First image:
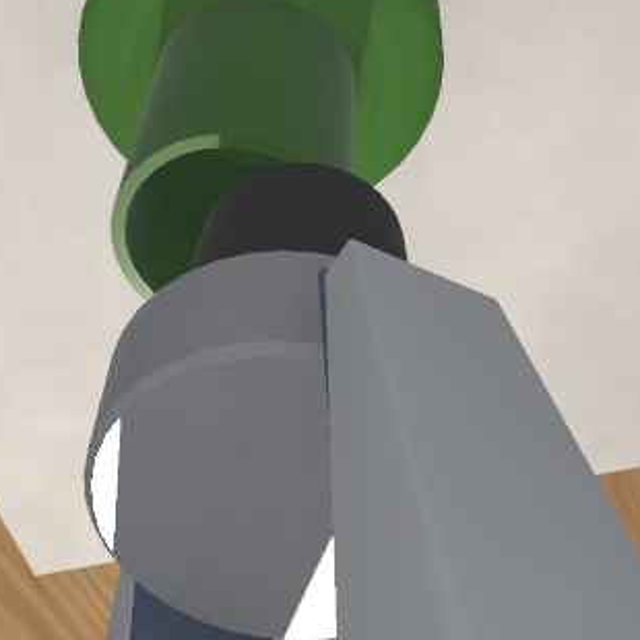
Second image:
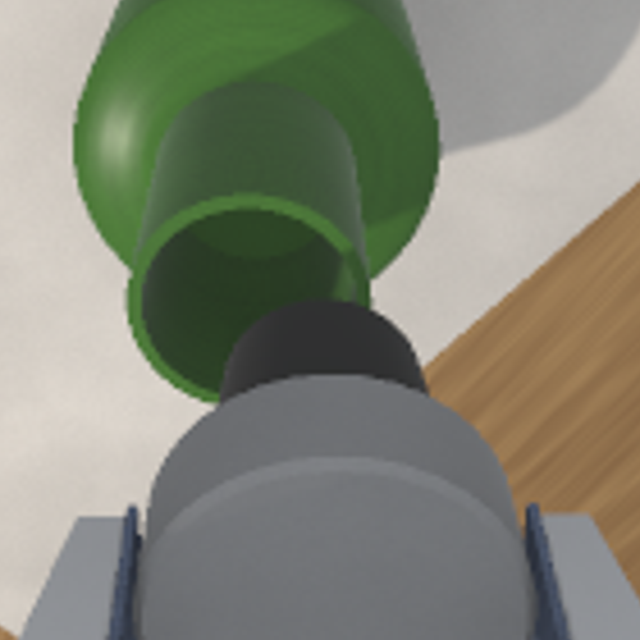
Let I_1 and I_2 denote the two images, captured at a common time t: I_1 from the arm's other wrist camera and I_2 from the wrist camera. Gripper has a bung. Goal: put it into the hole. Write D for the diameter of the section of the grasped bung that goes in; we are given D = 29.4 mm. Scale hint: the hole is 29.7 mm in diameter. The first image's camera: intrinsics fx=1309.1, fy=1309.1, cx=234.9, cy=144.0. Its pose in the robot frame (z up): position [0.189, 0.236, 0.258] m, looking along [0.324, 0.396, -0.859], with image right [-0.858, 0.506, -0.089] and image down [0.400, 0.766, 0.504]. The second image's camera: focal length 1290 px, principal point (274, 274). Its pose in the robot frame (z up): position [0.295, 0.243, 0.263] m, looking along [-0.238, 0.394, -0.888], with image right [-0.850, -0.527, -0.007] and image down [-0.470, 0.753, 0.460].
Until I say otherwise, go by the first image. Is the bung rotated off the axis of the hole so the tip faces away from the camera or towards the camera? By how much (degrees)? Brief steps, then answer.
If it were straight, the bung would be seen about 35° from end-on
It's seen about 35° from end-on
Its tail end leans 35 - 35 = 0°
So: 0°

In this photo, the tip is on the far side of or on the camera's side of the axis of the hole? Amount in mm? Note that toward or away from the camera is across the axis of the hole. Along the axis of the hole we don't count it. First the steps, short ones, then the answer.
The first image: tip at (302, 248), hole at (230, 239)
The second image: tip at (322, 385), hole at (249, 307)
Let g be the gap along the axis, d the offset away from the first image's camera, and s the offset to the right in the first image
s ≈ 9.9 mm
In the first image it looks -0.3 mm out along the axis: 0.57 g + 0.82 d - 0.04 s = -0.3
In the second image it looks 10.3 mm across the axis (right is positive): -0.9 d + 0.43 s = 10.3
Solving: g = 9.8 mm, d = -6.7 mm
So: camera's side, 6.7 mm
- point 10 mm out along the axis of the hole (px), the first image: (223, 281)
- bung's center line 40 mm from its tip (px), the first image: (287, 469)
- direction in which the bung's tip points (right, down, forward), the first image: [0.08, -0.51, 0.86]
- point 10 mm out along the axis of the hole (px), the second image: (247, 344)
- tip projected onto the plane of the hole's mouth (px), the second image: (320, 348)
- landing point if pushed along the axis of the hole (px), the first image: (306, 208)

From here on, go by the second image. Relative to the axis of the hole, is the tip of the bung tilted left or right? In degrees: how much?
0°

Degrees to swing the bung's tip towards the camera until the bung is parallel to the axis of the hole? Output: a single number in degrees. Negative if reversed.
0
